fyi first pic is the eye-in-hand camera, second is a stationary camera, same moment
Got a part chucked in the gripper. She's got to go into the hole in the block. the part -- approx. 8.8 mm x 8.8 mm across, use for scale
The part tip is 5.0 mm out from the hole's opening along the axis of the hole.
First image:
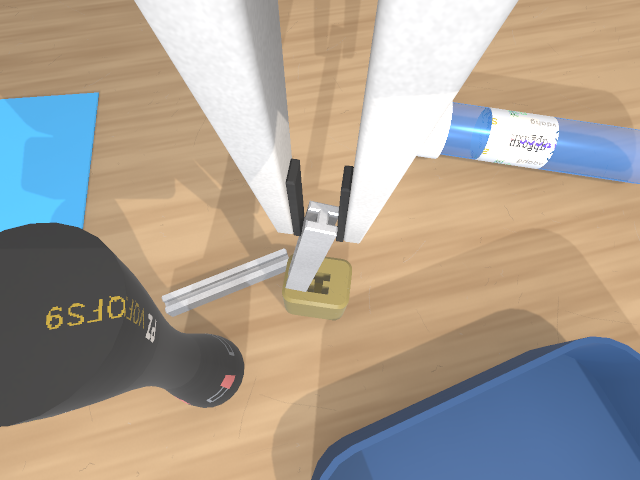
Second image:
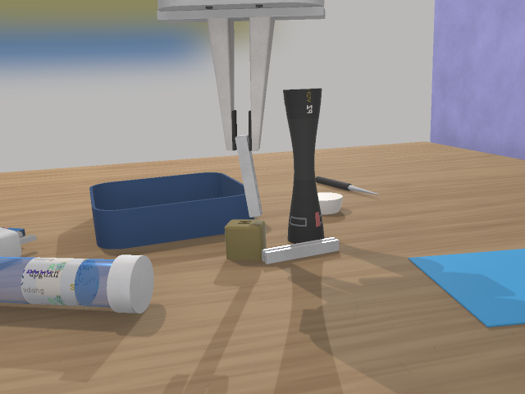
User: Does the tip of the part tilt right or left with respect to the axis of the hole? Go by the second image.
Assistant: Right

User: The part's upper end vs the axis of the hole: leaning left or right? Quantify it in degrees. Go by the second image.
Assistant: Left, 7°

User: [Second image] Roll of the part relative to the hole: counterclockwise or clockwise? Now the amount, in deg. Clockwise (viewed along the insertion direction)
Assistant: Clockwise, 1°

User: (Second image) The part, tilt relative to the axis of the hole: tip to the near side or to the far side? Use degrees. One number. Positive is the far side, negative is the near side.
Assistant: -1

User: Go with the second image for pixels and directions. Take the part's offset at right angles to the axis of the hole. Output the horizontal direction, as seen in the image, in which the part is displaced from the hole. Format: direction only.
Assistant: right
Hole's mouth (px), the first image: [318, 282]
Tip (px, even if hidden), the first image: [297, 280]
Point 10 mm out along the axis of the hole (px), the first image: [319, 275]
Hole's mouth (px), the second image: [244, 222]
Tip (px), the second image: [256, 215]
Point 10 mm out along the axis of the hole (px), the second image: [243, 210]
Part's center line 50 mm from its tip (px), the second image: [244, 152]
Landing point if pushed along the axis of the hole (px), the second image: [256, 221]
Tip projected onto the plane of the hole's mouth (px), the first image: [297, 283]
